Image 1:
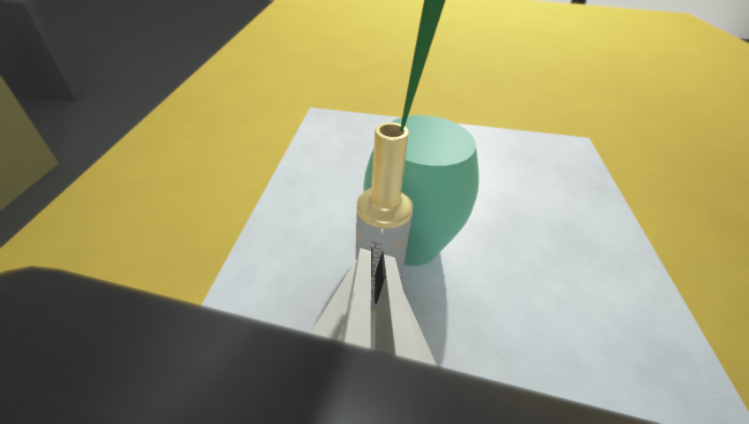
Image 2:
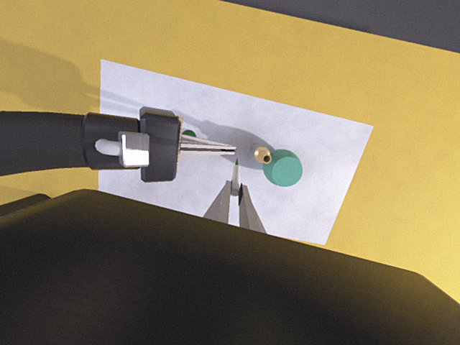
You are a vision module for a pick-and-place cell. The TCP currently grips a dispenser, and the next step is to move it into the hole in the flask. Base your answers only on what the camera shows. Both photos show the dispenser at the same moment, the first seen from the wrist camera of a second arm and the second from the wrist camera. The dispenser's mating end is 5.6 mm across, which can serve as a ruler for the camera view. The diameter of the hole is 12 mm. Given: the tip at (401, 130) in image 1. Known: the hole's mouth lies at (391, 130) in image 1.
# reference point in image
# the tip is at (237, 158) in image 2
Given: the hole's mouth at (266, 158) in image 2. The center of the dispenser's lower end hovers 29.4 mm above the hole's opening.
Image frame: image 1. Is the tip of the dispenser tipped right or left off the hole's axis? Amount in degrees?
6.8° left

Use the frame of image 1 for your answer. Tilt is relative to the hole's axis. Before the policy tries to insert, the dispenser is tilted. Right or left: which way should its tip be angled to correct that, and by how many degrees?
Right, 6.8 degrees

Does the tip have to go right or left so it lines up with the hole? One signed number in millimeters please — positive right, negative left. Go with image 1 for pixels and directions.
-4

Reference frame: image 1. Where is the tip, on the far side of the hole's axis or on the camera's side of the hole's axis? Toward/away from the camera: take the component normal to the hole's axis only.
Camera's side

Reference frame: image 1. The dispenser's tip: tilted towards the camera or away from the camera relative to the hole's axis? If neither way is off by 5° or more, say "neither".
neither

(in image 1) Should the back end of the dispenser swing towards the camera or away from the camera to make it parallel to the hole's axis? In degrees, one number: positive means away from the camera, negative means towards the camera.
+1.3

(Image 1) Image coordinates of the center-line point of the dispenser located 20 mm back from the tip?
(417, 67)

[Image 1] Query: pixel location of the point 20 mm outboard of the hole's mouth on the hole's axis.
(395, 89)

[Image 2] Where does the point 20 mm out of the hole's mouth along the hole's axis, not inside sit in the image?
(269, 161)

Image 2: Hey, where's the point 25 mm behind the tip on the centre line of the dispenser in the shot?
(236, 163)

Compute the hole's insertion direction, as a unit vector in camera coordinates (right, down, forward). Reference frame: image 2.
[-0.01, -0.24, 0.97]

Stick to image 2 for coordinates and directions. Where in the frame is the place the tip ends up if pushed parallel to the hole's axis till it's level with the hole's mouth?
(236, 155)

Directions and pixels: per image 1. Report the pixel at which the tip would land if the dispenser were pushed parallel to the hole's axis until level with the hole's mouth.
(393, 201)

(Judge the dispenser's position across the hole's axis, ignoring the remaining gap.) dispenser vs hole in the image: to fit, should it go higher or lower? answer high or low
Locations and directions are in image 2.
low
